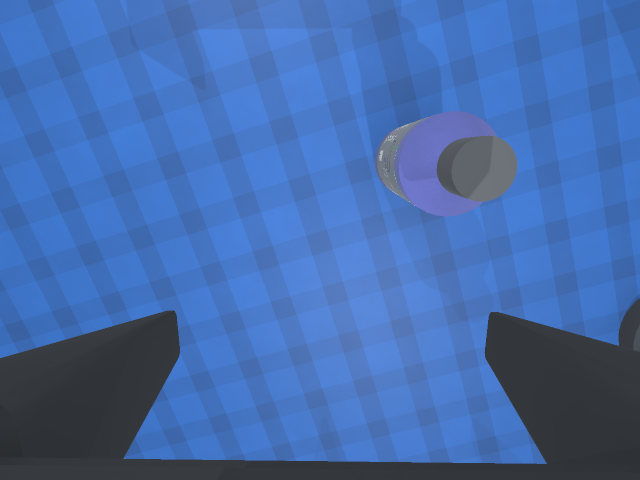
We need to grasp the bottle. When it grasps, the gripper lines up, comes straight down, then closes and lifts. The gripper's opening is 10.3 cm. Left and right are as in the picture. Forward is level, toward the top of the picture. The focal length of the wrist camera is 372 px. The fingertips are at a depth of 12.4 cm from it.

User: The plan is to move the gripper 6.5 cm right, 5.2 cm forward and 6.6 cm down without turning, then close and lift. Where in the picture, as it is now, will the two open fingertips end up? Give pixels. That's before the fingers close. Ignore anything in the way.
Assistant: [359, 167] and [579, 167]

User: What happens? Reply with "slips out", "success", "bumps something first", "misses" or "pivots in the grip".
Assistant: success

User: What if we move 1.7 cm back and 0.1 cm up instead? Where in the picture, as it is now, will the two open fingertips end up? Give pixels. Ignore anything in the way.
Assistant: [181, 380] and [482, 382]

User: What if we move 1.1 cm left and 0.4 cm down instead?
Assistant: [153, 326] and [450, 328]
